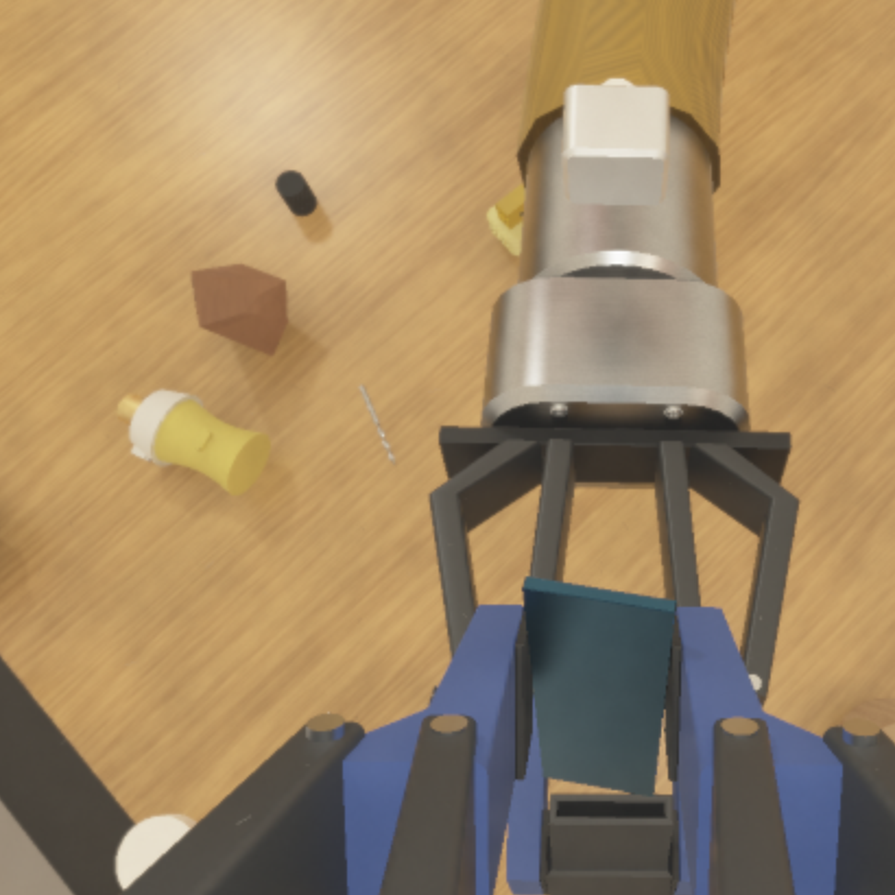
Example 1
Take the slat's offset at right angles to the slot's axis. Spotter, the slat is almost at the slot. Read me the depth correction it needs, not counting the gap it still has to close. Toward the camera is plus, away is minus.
-2.7 mm
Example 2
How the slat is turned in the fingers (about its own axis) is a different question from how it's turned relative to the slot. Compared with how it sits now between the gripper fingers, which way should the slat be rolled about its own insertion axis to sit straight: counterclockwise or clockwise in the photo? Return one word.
counterclockwise
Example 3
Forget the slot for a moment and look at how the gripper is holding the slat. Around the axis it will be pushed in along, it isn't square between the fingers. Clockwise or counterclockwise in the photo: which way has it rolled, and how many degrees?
clockwise, 9.8 degrees
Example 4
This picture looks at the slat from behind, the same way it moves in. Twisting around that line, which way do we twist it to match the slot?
Counterclockwise.
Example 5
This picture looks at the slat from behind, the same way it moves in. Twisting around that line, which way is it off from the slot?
Clockwise.
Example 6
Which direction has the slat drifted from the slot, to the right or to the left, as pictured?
It has drifted to the left.
